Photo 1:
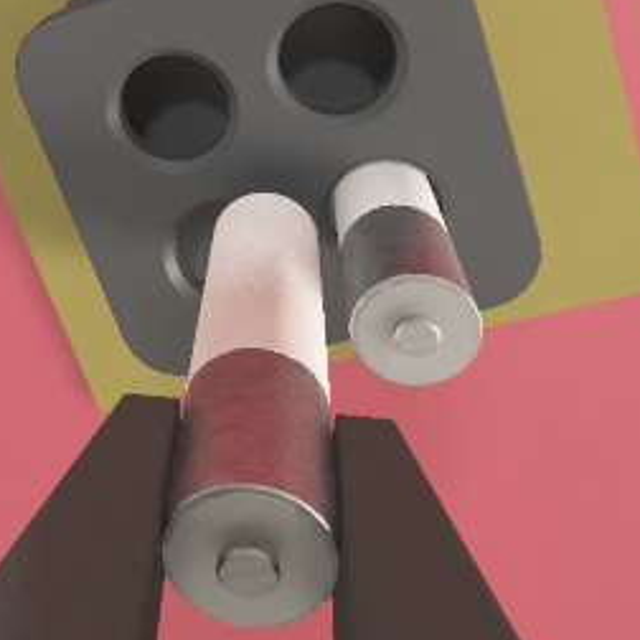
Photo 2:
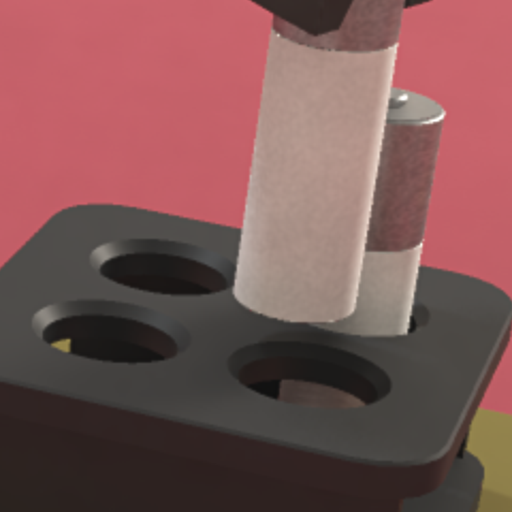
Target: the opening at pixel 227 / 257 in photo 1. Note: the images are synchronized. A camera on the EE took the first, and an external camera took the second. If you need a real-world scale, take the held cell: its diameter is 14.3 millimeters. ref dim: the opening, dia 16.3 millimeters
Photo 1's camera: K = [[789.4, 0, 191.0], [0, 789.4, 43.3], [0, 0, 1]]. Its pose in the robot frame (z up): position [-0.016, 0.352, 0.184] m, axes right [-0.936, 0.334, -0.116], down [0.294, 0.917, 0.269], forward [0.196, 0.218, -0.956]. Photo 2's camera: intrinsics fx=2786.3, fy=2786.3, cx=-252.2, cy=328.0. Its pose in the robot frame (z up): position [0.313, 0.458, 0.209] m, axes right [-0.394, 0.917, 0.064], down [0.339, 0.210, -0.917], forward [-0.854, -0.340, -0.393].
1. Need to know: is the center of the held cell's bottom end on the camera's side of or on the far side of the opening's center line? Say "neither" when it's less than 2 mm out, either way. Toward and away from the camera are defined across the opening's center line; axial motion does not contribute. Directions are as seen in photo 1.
camera's side
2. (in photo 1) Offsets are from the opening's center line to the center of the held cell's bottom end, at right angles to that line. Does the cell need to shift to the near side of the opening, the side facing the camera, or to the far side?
far
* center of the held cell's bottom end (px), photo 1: [265, 238]
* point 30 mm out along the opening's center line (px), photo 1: [207, 399]
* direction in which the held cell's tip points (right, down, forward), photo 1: [0.12, -0.27, 0.96]
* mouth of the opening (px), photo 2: [309, 373]
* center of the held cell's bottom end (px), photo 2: [293, 301]
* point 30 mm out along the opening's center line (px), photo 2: [347, 131]
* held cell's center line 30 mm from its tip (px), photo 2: [330, 60]
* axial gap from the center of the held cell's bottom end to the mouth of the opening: 5 mm
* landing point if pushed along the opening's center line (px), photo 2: [287, 343]
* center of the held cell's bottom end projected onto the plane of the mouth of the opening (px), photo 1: [266, 219]
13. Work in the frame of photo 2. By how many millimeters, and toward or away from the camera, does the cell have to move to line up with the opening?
8 mm toward the camera.
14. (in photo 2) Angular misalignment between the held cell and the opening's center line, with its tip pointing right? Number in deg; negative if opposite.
0.0
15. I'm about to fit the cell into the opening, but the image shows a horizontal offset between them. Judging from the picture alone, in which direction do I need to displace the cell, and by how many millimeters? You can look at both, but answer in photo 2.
Right, 3 mm.
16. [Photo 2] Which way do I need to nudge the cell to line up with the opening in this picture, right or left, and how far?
Right, 3 mm
